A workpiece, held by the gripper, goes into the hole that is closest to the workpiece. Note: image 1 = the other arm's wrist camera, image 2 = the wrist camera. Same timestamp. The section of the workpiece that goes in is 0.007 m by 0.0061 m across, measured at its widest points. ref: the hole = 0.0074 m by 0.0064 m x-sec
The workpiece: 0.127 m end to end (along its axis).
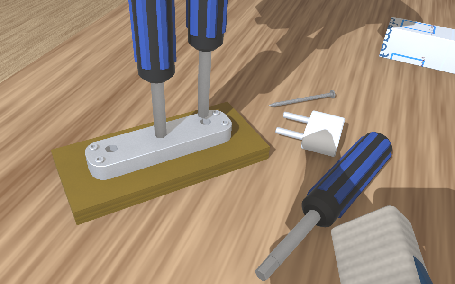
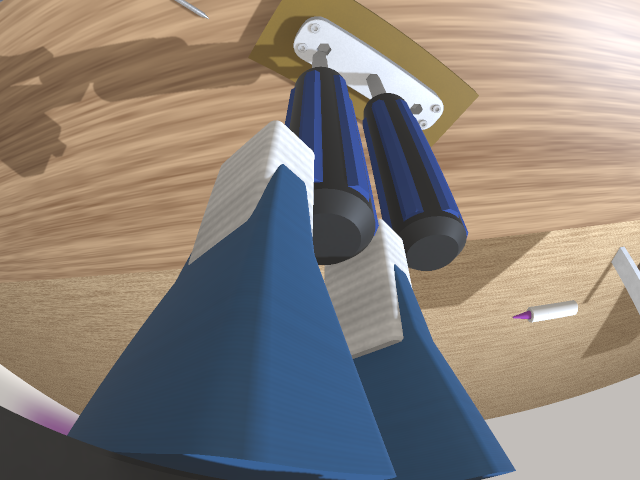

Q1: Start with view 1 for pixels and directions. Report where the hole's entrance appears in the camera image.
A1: (205, 121)

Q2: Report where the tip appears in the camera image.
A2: (202, 115)

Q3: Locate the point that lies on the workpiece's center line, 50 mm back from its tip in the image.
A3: (205, 41)

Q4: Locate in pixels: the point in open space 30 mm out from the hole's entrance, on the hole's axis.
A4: (206, 79)

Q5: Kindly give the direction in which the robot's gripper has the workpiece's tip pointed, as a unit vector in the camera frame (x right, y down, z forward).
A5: [-0.07, 0.76, 0.65]

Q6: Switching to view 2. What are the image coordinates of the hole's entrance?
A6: (324, 49)

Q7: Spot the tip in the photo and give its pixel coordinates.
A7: (319, 57)

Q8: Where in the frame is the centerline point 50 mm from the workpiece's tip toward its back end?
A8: (320, 91)

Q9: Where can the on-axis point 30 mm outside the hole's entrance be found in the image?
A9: (325, 67)

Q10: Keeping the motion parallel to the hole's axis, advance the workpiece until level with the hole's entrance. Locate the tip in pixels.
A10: (319, 55)

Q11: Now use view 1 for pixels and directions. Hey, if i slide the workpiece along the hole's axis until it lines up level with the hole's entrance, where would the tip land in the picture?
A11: (202, 118)

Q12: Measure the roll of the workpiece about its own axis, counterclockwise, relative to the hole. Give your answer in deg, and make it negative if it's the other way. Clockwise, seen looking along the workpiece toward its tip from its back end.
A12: -17

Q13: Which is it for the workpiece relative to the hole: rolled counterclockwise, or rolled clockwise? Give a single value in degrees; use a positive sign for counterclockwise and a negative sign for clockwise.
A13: -17

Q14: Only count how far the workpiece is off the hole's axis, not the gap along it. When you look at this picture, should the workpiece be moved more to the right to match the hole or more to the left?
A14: right

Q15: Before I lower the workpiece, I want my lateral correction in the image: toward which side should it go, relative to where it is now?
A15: The right.

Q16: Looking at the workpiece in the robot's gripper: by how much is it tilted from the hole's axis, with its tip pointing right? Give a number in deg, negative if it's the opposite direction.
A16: -1

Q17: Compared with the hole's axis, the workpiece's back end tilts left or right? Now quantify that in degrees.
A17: right, 1°

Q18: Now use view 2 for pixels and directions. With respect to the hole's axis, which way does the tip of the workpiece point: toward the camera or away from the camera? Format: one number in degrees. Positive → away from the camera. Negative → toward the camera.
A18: 1
